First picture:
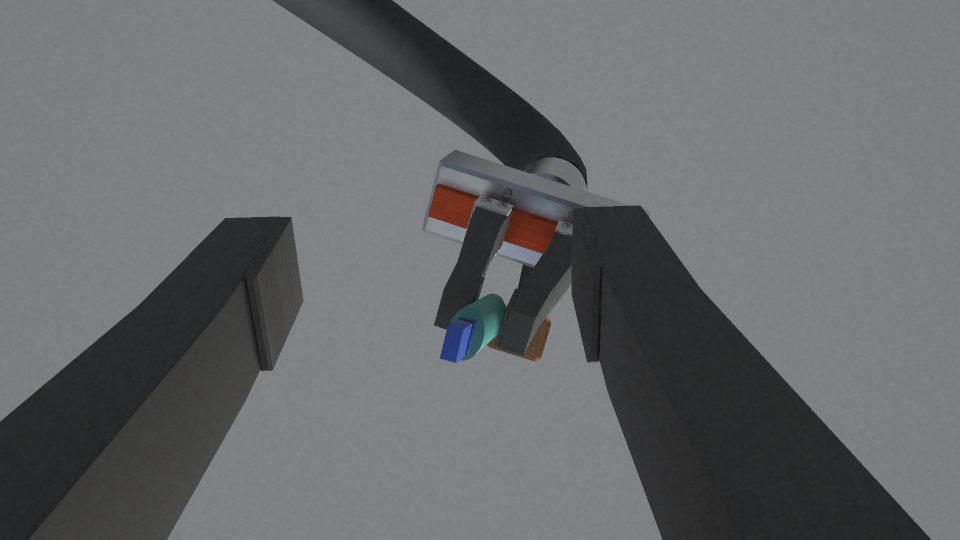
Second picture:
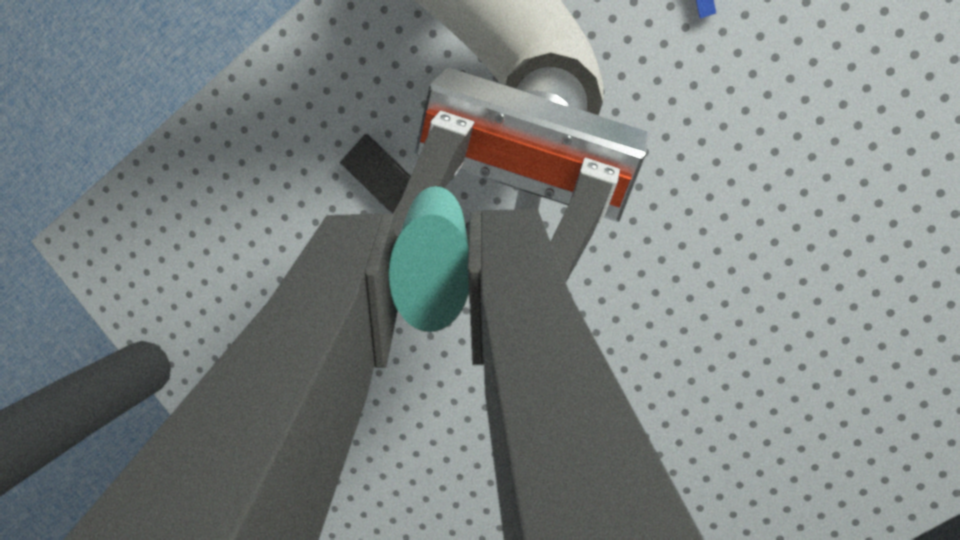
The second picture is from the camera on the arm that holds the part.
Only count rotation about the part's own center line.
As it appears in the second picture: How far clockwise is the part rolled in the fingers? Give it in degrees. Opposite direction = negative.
4
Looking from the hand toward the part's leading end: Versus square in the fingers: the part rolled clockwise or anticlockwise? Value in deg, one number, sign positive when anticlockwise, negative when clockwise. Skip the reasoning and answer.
-4
